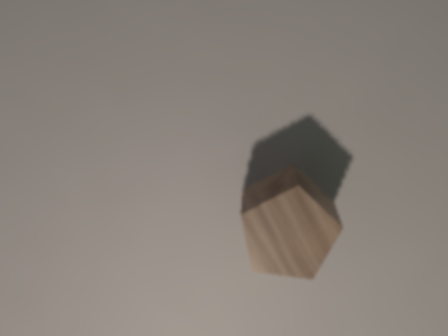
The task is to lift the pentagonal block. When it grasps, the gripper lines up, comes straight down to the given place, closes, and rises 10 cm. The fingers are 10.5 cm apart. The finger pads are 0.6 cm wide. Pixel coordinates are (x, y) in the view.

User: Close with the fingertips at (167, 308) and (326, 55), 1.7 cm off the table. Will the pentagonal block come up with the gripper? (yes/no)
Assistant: no
